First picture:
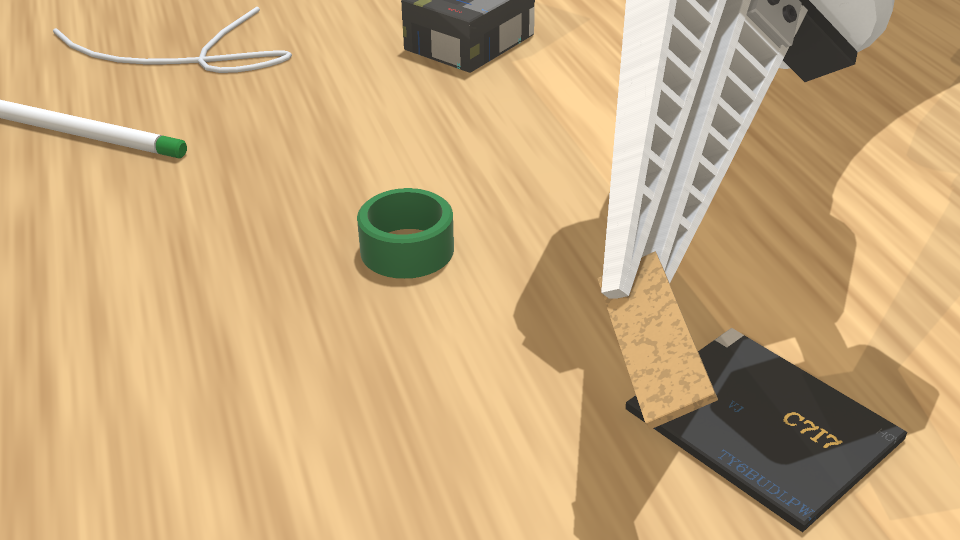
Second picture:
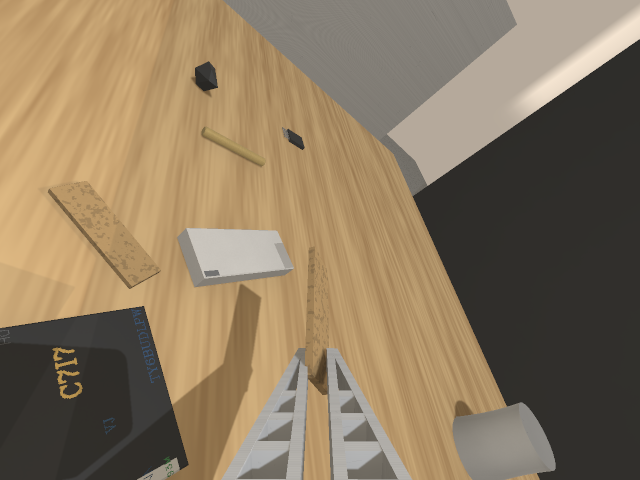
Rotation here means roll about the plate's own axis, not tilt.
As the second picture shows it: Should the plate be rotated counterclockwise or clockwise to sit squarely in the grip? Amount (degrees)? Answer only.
20 degrees clockwise
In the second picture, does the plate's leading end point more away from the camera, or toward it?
away
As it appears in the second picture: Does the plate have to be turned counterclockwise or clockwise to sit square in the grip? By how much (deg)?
20 degrees clockwise
